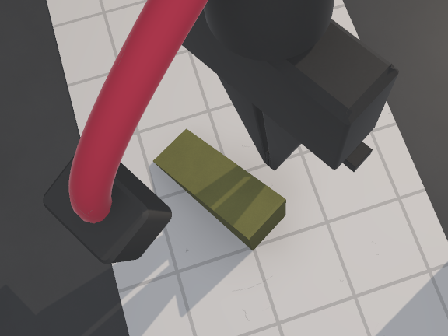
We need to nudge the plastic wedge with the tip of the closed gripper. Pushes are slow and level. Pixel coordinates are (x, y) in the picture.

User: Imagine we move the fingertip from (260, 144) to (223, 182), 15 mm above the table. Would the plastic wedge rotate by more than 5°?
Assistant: Yes
